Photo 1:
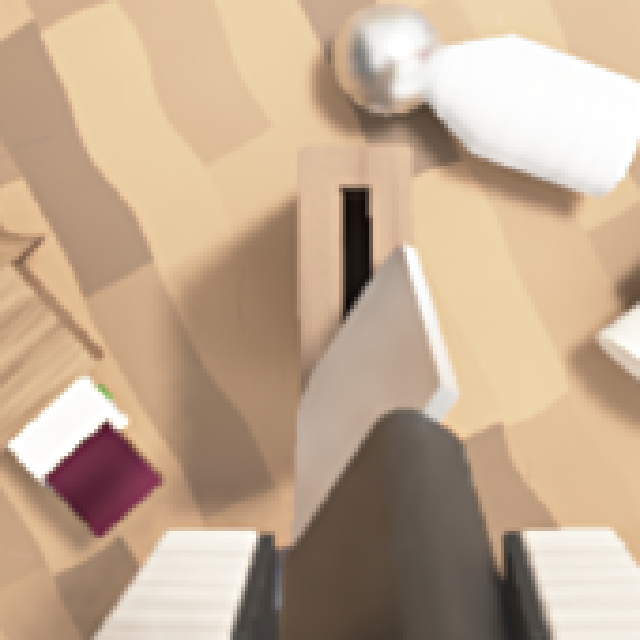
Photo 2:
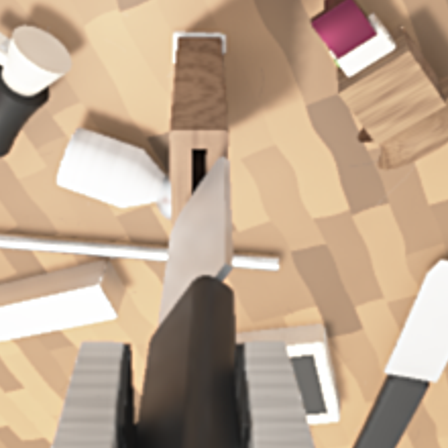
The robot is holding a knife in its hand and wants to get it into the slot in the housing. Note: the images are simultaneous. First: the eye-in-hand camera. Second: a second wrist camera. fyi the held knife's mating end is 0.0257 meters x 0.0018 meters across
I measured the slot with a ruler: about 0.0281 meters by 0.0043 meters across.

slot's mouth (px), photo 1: [356, 289]
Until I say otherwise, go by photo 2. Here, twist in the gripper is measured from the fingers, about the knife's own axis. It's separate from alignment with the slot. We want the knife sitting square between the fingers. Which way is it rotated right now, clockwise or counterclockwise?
Right now it's rotated clockwise, by 32°.
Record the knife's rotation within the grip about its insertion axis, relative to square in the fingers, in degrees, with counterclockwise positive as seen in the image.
-32°
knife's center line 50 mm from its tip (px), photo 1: [365, 439]
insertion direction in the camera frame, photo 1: [-0.01, -0.09, 1.00]
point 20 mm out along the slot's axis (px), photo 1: [356, 292]
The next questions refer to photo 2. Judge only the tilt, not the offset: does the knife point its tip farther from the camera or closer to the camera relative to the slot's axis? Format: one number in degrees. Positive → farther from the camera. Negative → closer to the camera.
+12
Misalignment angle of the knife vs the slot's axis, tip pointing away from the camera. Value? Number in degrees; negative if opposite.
+12
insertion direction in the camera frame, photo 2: [0.02, -0.66, 0.75]
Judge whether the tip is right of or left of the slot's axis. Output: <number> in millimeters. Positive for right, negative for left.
+0.4
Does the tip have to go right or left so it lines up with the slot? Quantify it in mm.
left, 0.4 mm
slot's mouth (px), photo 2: [199, 192]
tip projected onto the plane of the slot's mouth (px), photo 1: [354, 312]
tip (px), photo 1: [354, 313]
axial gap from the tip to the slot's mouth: 1.8 mm
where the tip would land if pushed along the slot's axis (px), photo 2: [200, 182]
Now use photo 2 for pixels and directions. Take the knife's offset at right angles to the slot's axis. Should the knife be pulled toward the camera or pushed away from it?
pushed
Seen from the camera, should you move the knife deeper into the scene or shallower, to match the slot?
Deeper
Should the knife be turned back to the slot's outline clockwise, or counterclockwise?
counterclockwise
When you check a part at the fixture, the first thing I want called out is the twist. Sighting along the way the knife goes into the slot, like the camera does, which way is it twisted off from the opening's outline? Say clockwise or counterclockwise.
clockwise
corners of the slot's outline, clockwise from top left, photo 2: [191, 148], [207, 148], [206, 233], [191, 233]
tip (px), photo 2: [200, 186]
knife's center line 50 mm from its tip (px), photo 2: [194, 272]
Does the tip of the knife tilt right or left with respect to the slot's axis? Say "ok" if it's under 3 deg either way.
ok
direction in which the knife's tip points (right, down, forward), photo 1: [-0.04, -0.30, 0.95]
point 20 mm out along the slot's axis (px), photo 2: [198, 236]
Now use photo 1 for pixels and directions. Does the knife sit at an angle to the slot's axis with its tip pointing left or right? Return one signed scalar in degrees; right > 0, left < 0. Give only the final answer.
-2
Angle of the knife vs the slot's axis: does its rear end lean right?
yes
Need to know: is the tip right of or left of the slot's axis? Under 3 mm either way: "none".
none
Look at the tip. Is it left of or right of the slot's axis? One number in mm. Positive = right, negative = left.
-0.3
